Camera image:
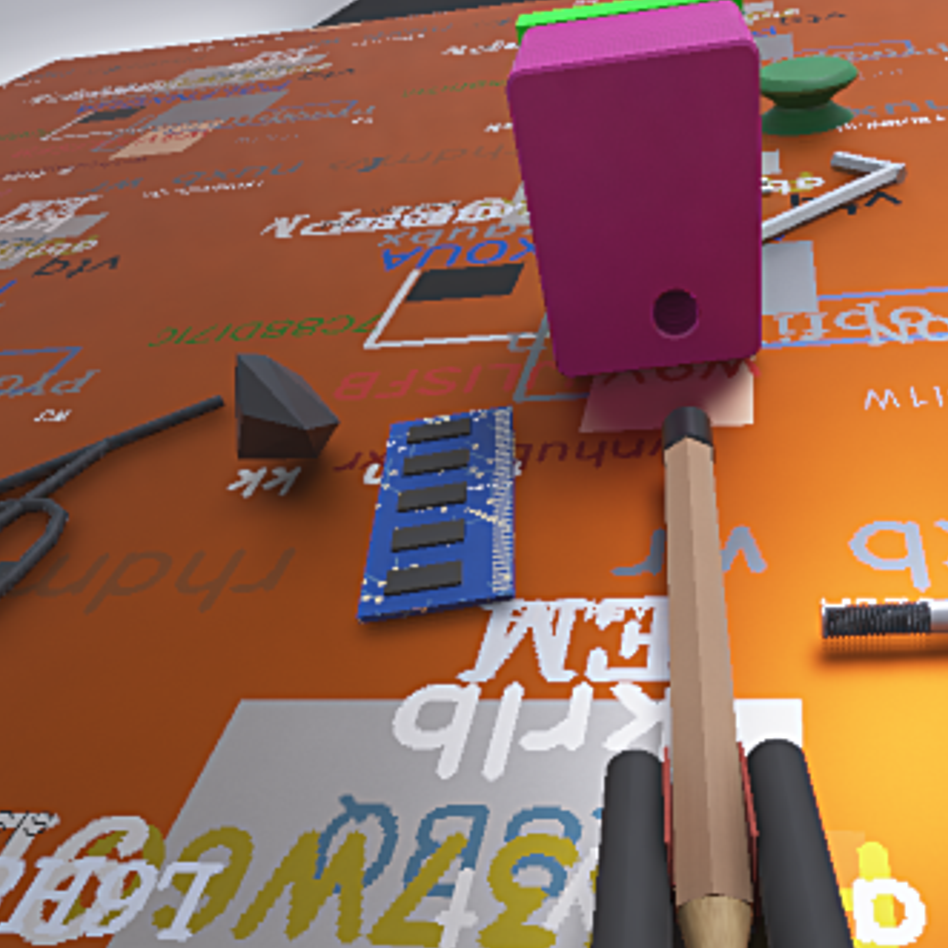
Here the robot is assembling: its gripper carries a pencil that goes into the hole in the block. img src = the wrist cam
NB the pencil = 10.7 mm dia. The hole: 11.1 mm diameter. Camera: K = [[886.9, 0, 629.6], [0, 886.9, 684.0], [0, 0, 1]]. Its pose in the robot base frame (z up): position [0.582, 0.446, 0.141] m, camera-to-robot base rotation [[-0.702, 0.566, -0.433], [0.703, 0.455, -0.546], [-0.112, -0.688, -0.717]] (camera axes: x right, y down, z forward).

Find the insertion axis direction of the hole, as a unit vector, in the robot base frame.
[-0.70, -0.71, 0.00]
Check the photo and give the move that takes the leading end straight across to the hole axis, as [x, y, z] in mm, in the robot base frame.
[0.1, -0.1, 4.8]
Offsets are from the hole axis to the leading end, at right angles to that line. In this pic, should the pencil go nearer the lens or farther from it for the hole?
Nearer
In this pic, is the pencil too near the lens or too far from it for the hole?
Too far
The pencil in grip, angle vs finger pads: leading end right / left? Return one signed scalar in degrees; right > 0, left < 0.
+1
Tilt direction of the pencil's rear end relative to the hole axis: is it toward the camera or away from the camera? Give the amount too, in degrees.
0 deg
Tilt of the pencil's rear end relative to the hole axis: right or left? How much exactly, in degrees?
Left, 1 deg
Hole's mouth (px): (675, 314)
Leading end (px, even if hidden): (686, 426)
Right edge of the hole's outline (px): (698, 311)
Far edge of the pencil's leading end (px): (688, 444)
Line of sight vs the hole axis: 24 deg
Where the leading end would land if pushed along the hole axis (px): (677, 333)
